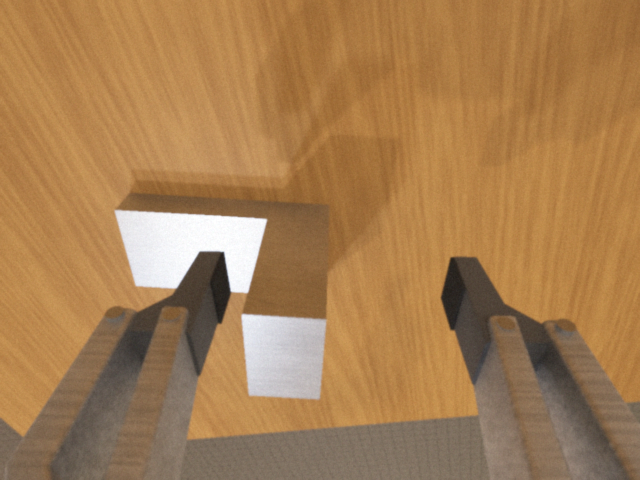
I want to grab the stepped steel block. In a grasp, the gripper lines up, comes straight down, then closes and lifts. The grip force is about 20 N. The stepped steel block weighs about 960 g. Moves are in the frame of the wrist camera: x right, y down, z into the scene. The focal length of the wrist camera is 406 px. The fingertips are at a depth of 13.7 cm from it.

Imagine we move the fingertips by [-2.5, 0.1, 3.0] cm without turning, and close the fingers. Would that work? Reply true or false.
true
